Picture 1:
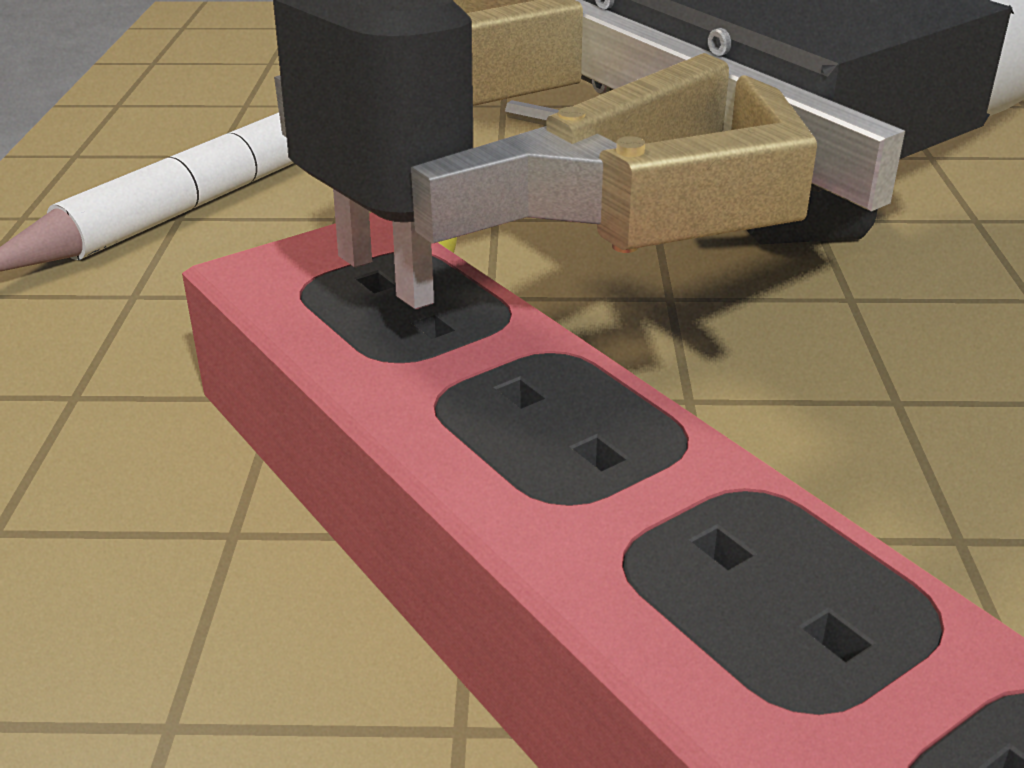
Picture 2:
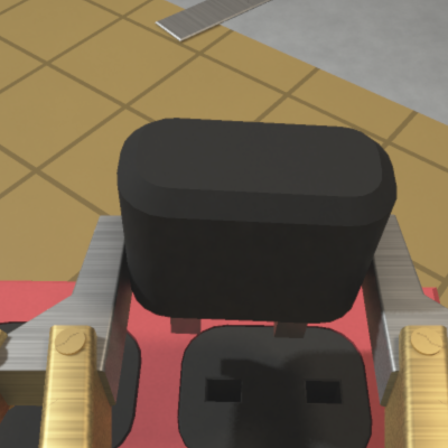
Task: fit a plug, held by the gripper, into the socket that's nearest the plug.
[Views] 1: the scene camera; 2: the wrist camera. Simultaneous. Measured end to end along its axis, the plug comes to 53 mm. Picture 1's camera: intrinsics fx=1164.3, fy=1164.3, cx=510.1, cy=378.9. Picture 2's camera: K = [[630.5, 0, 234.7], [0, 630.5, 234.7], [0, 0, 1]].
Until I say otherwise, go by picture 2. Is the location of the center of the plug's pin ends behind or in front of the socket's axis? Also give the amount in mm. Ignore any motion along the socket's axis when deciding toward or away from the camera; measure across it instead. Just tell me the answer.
Behind, 8.0 mm
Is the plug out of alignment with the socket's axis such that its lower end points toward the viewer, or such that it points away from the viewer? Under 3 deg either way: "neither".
neither
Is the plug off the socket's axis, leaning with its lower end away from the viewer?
Yes
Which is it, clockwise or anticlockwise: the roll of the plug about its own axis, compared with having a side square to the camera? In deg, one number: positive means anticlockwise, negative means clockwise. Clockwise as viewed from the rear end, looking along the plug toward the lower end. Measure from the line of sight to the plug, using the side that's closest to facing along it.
6.0
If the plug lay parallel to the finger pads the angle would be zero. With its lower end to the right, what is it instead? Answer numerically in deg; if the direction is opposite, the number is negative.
-4.4
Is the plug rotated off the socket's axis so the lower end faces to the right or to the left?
Left
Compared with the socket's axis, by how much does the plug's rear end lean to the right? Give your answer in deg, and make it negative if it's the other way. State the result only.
2.9
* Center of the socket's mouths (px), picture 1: [403, 302]
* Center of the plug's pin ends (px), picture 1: [384, 280]
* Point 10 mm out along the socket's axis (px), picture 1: [401, 258]
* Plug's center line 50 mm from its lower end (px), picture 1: [368, 7]
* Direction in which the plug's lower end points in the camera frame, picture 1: [0.00, 0.87, 0.50]
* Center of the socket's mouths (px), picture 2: [273, 390]
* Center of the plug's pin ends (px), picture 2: [237, 328]
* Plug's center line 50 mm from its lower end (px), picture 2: [257, 169]
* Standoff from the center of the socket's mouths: 11.5 mm
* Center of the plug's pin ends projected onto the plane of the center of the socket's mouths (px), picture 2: [236, 355]
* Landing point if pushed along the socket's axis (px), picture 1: [388, 333]
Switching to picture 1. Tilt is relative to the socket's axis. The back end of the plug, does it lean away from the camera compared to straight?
Yes
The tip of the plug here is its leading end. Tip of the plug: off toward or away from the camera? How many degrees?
Toward, 3.6°
